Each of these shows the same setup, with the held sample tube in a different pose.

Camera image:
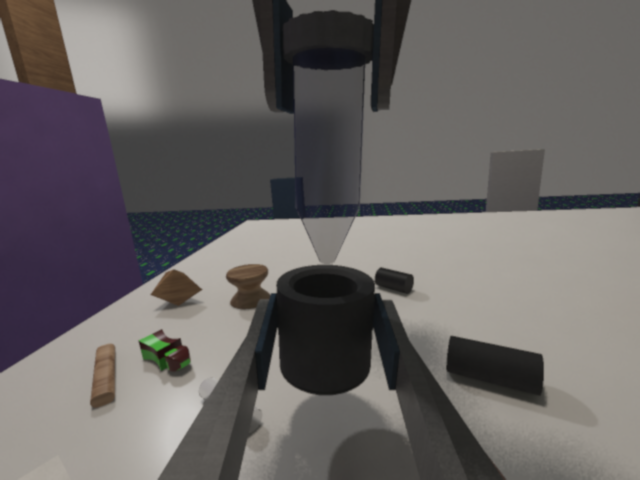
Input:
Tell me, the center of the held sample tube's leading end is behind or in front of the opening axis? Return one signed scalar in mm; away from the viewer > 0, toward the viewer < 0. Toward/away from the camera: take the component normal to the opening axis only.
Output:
-0.9
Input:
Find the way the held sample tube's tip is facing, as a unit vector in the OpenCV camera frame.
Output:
[0.00, 0.96, 0.27]
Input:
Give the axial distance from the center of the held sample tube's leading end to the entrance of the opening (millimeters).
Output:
9.8

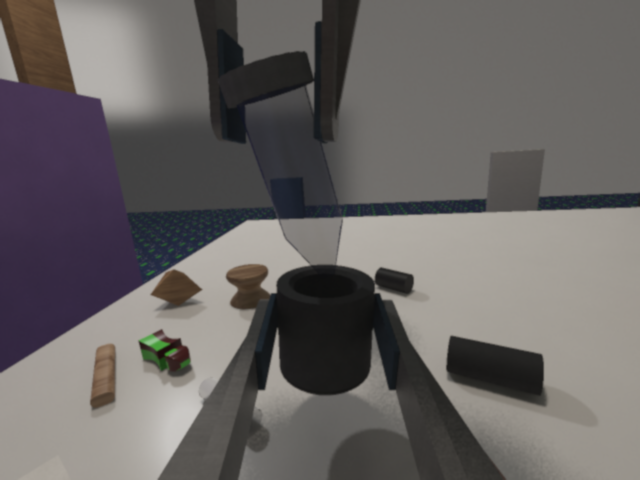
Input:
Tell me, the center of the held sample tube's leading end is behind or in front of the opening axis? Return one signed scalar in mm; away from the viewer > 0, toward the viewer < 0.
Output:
+6.1
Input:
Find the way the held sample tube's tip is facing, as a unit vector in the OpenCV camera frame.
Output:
[0.28, 0.88, 0.38]
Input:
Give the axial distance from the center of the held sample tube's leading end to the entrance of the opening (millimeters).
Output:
1.1

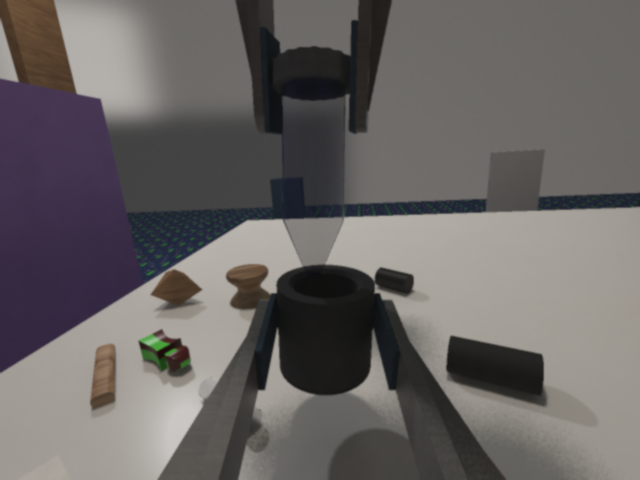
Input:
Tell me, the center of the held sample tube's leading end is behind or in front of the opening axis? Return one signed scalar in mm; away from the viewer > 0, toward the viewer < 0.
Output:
+1.8
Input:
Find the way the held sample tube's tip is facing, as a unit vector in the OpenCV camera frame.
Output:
[0.00, 0.99, 0.14]
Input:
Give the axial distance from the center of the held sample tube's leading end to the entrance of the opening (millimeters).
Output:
2.8

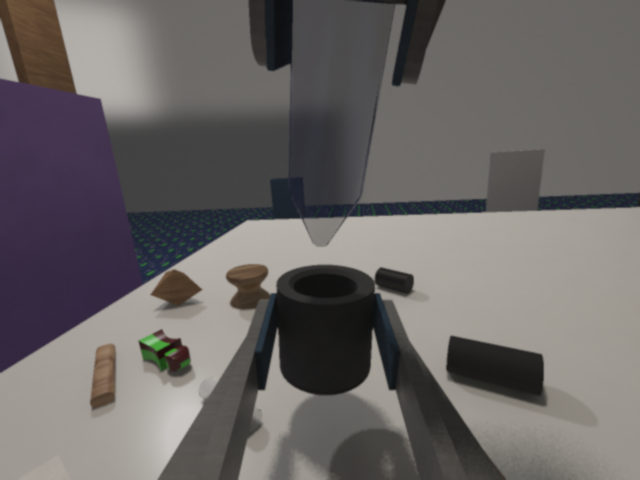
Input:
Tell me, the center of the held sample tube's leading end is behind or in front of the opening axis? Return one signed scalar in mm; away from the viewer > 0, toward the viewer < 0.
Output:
-7.2
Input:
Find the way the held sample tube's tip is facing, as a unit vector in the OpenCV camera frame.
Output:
[-0.07, 0.80, 0.60]
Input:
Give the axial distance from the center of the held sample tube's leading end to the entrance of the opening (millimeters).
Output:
20.3

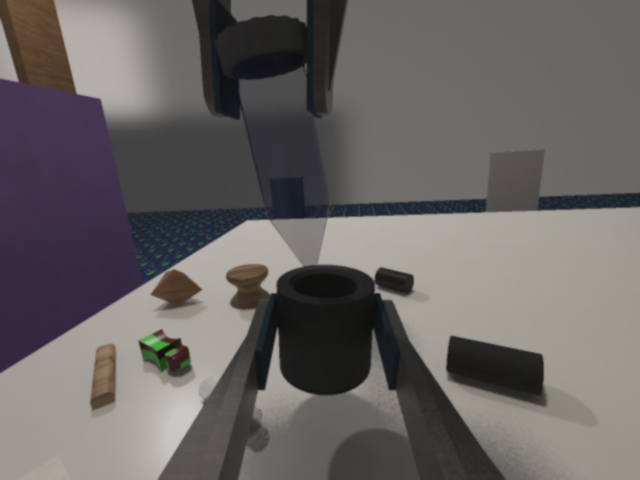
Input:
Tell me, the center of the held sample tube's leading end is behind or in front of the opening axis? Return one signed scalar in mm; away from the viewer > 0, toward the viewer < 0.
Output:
-2.7
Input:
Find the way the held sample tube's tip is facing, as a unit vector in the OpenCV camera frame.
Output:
[0.19, 0.95, 0.25]
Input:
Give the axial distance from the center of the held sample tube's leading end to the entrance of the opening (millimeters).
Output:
9.2

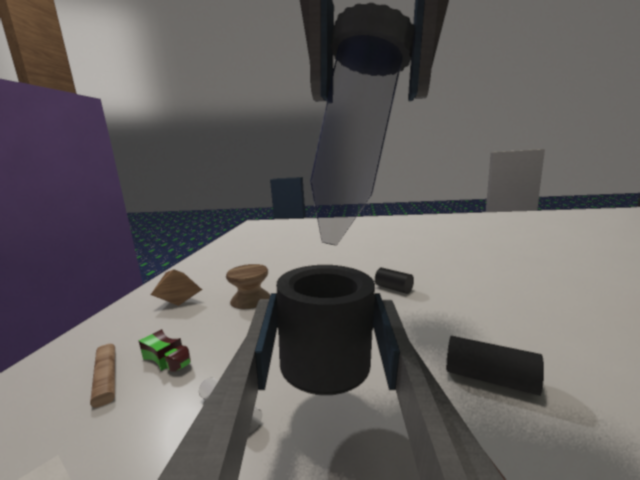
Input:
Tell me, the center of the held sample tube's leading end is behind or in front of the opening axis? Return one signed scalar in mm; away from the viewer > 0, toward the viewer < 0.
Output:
-2.9
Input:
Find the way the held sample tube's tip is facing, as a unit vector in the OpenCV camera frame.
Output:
[-0.21, 0.98, 0.06]
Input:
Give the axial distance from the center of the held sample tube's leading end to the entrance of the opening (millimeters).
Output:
18.3

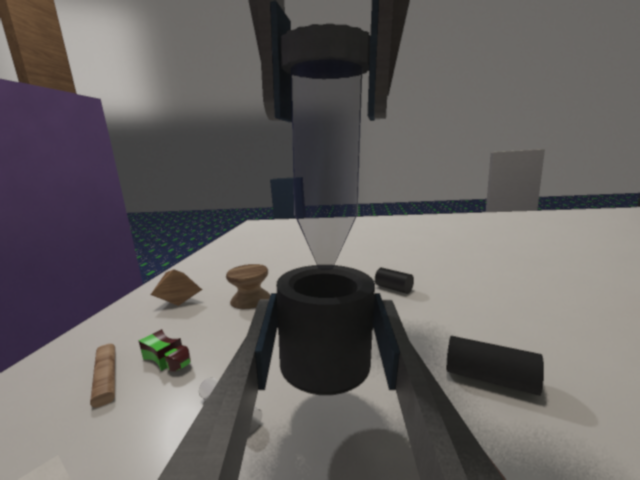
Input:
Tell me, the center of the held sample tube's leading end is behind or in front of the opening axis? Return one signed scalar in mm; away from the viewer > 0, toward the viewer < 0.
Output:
0.0
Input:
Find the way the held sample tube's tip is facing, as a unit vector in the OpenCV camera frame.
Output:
[0.00, 0.96, 0.27]
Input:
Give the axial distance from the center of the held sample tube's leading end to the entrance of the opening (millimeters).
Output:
6.6

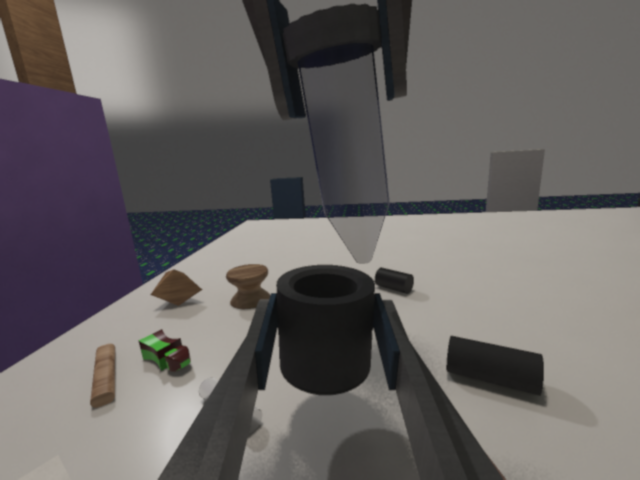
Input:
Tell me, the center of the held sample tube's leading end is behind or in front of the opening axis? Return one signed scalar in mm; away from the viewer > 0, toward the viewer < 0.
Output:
-1.3
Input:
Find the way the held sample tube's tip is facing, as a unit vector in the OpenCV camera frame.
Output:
[0.17, 0.93, 0.32]
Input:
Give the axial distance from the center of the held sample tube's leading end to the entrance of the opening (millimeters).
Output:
10.7
